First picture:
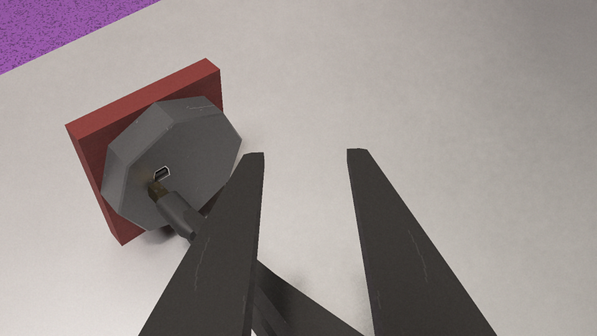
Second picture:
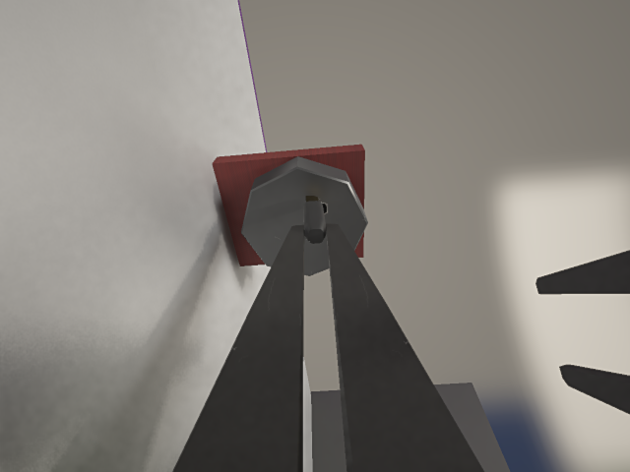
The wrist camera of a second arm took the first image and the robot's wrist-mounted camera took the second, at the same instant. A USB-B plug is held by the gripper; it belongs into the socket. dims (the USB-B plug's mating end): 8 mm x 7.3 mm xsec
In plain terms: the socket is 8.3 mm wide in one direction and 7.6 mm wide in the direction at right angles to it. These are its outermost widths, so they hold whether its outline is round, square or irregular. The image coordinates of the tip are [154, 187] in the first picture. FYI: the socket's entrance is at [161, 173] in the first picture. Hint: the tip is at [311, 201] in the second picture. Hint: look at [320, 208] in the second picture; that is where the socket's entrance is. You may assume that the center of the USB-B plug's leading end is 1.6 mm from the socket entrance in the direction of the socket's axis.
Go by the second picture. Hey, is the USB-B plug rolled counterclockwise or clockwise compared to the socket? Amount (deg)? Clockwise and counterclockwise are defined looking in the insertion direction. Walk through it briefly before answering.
Across its tip, its midline runs from [305, 201] to [318, 201]
Matched to the socket, that would run from [305, 201] to [318, 200]
So it's rolled about 2° clockwise
Answer: clockwise, 2 deg
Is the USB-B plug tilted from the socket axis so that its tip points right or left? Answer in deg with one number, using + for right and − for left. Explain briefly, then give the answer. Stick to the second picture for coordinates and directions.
Tip at [311, 201]
30 mm back along its center line: [314, 227]
If it were straight, that would be at [312, 227]
The difference has a component of 2.2 px right
At about 1.92 px/mm, that's 2.2 / 1.92 = 1.1 mm
Its back end leans asin(1.1 / 30) = 2° that way, so its tip points left
Answer: -2
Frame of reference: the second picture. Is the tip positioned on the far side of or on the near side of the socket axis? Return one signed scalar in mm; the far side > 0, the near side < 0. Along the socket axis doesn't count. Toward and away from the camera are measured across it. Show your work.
The second picture: tip at [311, 201], socket at [320, 208]
The first picture: tip at [154, 187], socket at [161, 173]
Let g be the gap along the axis, d the offset away from the second picture's camera, and s the offset to the right in the second picture
s ≈ -5.0 mm
In the second picture it looks -4.9 mm out along the axis: 0.47 g + 0.88 d + 0.02 s = -4.9
In the first picture it looks 2.8 mm out along the axis: 0.8 g + 0.21 d - 0.56 s = 2.8
Solving: g = 1.7 mm, d = -6.3 mm
Answer: -6.3
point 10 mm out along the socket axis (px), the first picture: [172, 185]
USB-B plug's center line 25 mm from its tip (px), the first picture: [181, 216]
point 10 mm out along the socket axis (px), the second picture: [321, 216]
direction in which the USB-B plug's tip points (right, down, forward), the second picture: [-0.05, -0.54, 0.84]
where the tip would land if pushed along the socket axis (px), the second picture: [311, 200]
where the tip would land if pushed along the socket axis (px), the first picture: [152, 185]
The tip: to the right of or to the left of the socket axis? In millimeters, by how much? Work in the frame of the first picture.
left, 7.6 mm
